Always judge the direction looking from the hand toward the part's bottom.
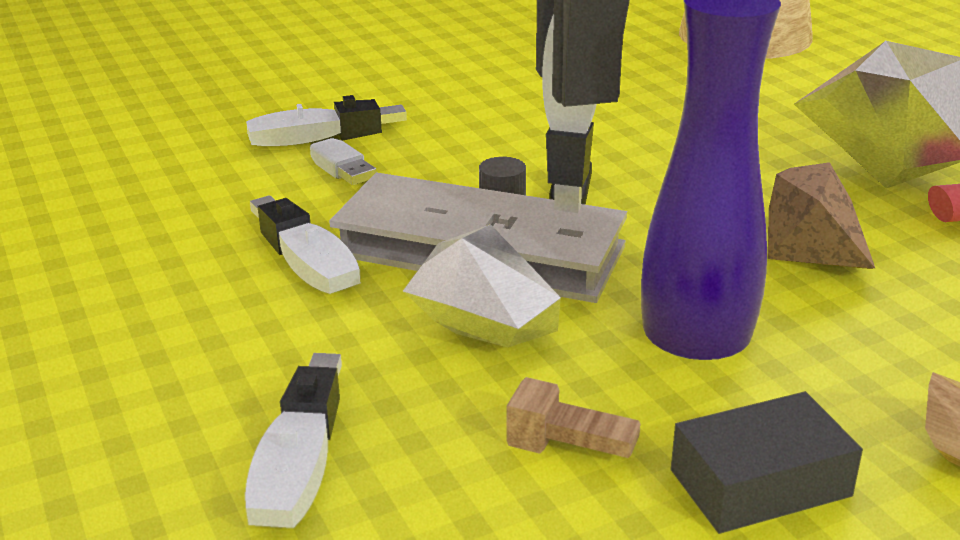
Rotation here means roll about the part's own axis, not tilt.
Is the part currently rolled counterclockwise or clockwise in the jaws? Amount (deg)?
Clockwise, 27.1°
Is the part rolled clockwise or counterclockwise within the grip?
Clockwise
